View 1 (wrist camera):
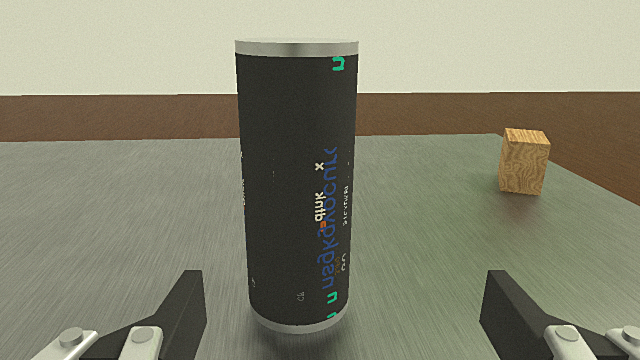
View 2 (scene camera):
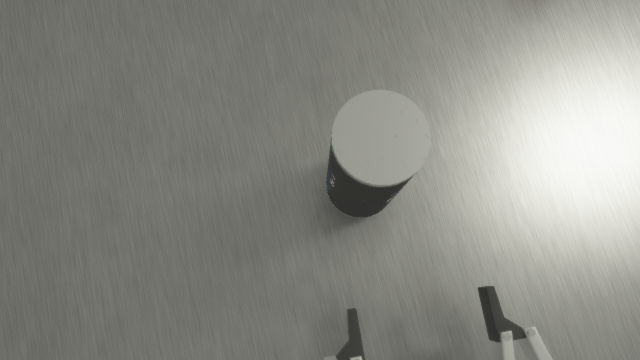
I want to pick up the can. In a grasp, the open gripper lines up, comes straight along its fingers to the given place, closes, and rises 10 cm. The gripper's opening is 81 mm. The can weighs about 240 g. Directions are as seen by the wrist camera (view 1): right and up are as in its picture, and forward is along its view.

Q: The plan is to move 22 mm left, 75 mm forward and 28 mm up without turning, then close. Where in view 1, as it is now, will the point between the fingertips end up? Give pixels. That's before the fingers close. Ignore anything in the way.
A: [287, 192]

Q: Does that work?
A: Yes
